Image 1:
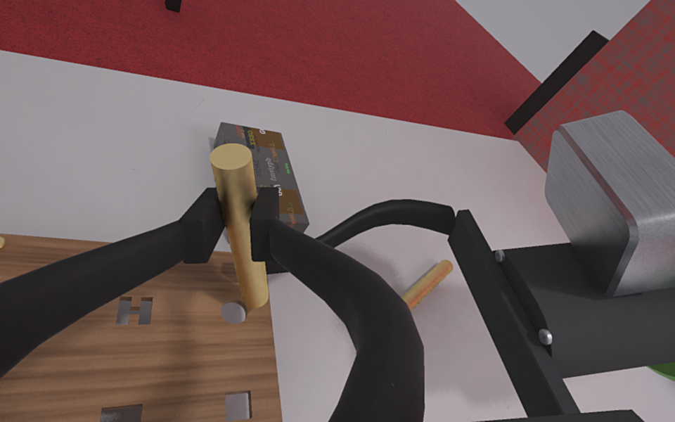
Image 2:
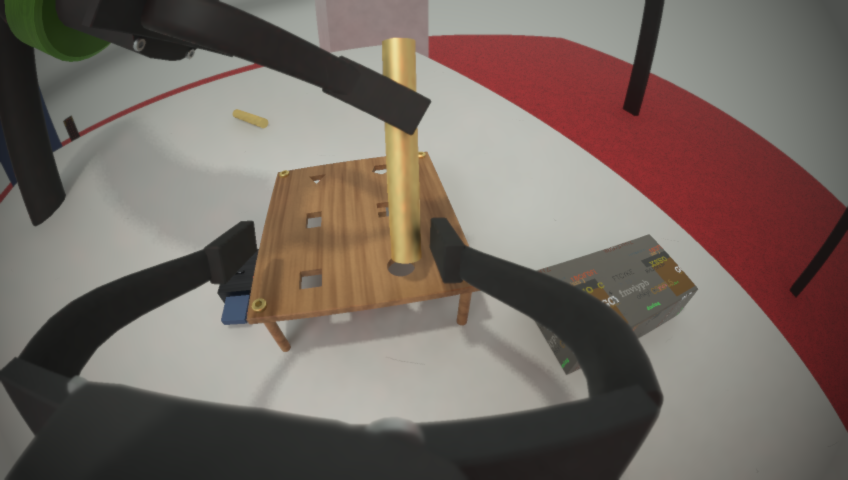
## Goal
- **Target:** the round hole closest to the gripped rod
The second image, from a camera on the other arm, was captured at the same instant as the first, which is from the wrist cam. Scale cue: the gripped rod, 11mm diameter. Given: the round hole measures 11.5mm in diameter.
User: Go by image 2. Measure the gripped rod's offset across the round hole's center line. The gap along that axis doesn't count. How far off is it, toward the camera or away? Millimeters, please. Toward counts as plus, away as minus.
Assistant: +5.8 mm

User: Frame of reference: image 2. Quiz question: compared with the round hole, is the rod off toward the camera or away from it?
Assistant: Toward it

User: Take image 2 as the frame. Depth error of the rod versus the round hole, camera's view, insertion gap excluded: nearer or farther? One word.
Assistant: nearer

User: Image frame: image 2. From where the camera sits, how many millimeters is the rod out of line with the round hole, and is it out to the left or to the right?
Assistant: 2.3 mm, to the right

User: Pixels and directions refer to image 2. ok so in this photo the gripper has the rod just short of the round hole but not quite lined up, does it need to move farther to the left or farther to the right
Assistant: farther to the left

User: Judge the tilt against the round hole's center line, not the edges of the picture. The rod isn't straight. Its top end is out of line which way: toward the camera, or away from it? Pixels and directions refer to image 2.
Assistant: away

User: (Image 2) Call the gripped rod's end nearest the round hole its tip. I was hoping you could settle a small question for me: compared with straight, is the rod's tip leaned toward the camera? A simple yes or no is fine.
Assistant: Yes

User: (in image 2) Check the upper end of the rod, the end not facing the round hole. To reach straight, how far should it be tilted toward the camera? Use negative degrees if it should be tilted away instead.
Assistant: 22°
